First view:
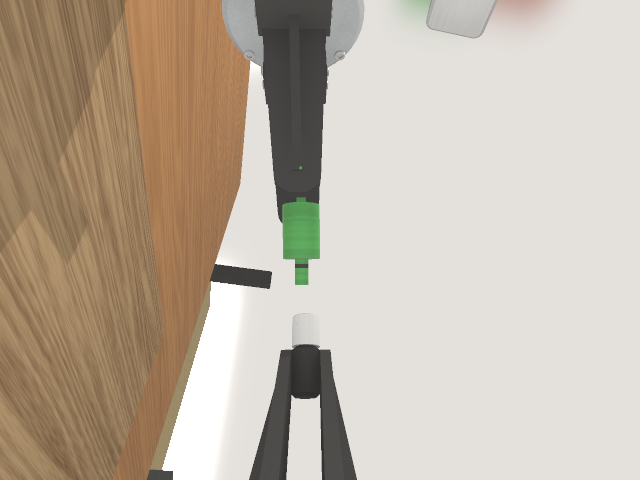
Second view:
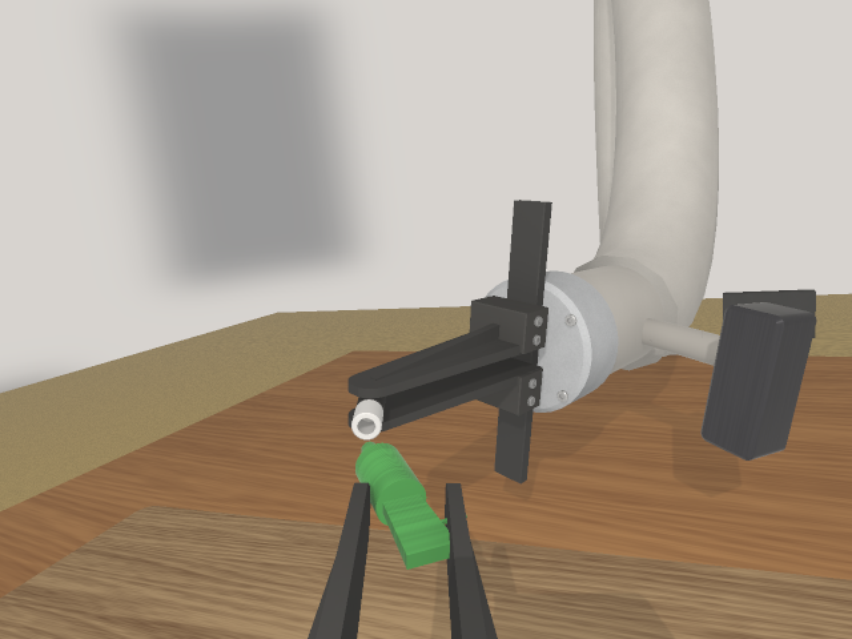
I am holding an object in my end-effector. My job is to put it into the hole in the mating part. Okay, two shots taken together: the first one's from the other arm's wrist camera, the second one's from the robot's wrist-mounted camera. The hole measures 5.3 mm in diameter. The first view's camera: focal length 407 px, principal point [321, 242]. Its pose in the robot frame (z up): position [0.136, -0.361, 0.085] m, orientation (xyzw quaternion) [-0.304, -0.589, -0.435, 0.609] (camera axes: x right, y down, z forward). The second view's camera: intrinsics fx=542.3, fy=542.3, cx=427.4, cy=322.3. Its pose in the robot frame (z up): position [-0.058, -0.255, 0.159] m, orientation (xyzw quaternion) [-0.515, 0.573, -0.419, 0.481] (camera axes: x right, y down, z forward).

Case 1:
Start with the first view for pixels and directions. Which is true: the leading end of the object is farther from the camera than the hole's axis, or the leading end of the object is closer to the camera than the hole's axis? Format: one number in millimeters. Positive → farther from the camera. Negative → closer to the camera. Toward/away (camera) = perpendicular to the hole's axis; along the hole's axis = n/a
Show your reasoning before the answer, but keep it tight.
The first view: leading end at [301, 285], hole at [306, 316]
The second view: leading end at [368, 448], hole at [366, 426]
Let g be the gap along the axis, d the offset away from the first view's camera, and s the offset to the right in the first view
s ≈ -1.6 mm
In the first view it looks 10.6 mm out along the axis: 0.96 g - 0.27 d = 10.6
In the second view it looks 1.9 mm across the axis (right is positive): -0.98 d - 0.2 s = 1.9
Solving: g = 10.6 mm, d = -1.6 mm
Answer: -1.6
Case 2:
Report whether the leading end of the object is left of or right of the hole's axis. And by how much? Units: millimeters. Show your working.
Leading end at [301, 285], hole at [306, 316]
Gap along the axis ≈ 10.5 mm
Pushed straight in, it lands at [301, 315]
Its miss has a component of 4.7 px left
Scale that way ≈ 3.03 px/mm
Offset = 4.7 / 3.03 = 1.6 mm
Answer: Left, 1.6 mm
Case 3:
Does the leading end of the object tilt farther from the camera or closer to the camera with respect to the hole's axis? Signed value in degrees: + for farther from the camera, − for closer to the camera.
+21
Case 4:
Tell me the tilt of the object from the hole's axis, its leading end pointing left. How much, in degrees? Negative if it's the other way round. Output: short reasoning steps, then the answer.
Leading end at [301, 285]
20 mm back along its center line: [301, 226]
If it were straight, that would be at [302, 232]
The difference has a component of 1.1 px left
At about 2.84 px/mm, that's 1.1 / 2.84 = 0.4 mm
Its back end leans asin(0.4 / 20) = 1° that way, so its leading end points right
Answer: -1
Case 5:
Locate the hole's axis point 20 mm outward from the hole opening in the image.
[306, 261]
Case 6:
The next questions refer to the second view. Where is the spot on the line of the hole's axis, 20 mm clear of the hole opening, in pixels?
[359, 460]
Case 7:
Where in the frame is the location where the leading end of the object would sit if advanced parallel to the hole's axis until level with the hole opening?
[371, 431]
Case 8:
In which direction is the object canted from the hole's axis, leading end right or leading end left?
Left
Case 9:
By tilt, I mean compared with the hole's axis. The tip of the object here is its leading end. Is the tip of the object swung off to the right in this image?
No.
